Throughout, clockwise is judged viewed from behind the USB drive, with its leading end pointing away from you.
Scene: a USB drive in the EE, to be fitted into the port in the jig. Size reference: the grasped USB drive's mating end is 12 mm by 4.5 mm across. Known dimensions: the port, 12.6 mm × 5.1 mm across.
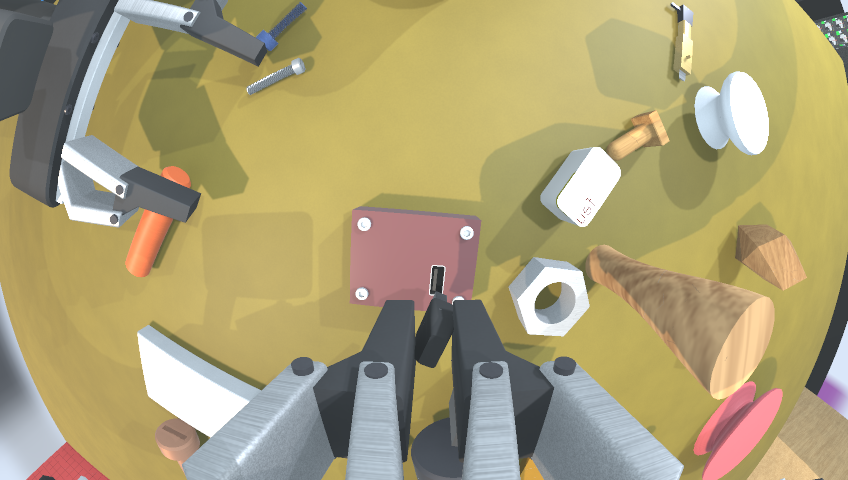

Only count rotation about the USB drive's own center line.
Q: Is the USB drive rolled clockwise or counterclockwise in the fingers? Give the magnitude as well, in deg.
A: 22° clockwise
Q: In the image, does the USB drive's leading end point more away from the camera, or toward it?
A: away
